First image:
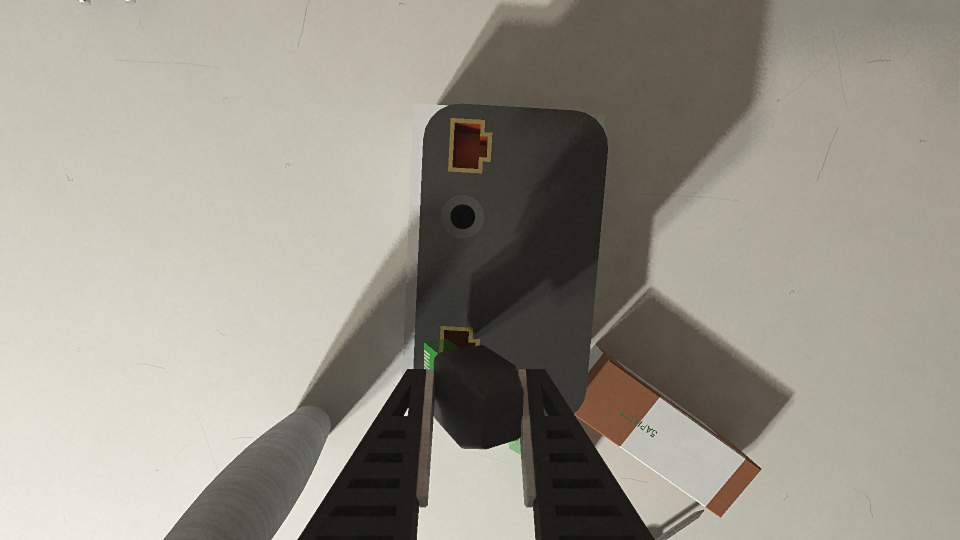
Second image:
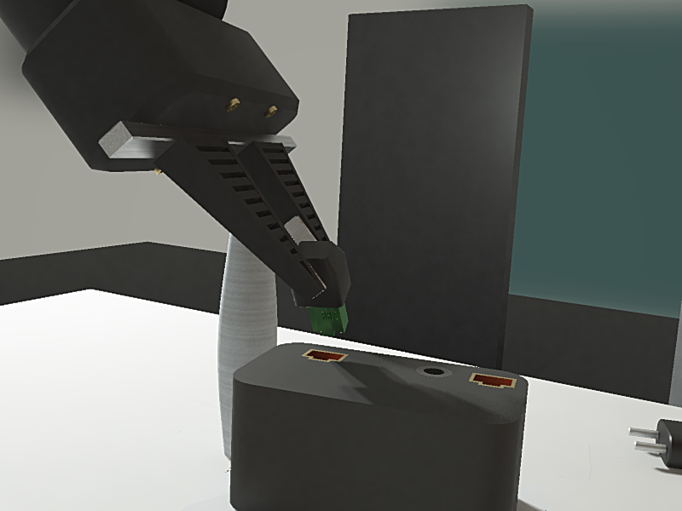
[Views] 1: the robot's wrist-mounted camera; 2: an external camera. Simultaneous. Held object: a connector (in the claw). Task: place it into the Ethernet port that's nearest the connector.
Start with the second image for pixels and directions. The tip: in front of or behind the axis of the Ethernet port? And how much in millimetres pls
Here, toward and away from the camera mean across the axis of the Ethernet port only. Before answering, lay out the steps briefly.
The second image: tip at [331, 326], Ethernet port at [325, 355]
The first image: tip at [434, 360], Ethernet port at [455, 350]
Let g be the gap along the axis, d the offset away from the second image's camera, and s the offset to the right in the second image
s ≈ 1.6 mm
In the second image it looks 10.5 mm out along the axis: 0.96 g + 0.29 d = 10.5
In the first image it looks -5.3 mm across the axis (right is positive): -0.91 d - 0.41 s = -5.3
Solving: g = 9.4 mm, d = 5.1 mm
Answer: 5.1 mm behind

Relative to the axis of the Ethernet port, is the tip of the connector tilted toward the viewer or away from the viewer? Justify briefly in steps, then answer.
If it were straight, the connector would be seen about 76° from end-on
It's seen about 49° from end-on
Its rear end leans 76 - 49 = 27° toward the viewer, so its tip points away from the viewer
Answer: Away

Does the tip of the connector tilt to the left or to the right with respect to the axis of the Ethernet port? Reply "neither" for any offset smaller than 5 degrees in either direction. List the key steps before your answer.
Tip at [331, 326]
30 mm back along its center line: [315, 260]
If it were straight, that would be at [335, 244]
The difference has a component of 18.2 px to the left
At about 2.88 px/mm, that's 18.2 / 2.88 = 6.3 mm
Its rear end leans asin(6.3 / 30) = 12° that way, so its tip points to the right
Answer: Right

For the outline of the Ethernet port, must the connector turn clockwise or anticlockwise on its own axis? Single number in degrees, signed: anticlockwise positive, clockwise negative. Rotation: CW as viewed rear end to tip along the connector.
-3

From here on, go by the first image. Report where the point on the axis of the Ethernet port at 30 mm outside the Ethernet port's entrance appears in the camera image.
[449, 389]

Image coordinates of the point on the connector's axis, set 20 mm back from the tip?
[469, 389]

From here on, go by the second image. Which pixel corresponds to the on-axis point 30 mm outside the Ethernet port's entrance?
[329, 273]

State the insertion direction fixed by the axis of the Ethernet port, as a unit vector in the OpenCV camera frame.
[-0.05, 0.99, 0.15]

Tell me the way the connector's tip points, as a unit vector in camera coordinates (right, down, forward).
[0.17, 0.80, 0.58]

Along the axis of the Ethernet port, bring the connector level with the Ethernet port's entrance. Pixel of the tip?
[329, 351]

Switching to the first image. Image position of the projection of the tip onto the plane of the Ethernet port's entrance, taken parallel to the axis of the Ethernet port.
[437, 350]

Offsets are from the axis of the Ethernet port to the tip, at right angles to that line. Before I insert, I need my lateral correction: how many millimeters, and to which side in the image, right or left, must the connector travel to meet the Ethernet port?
5.2 mm, right

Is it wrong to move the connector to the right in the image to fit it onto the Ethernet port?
No
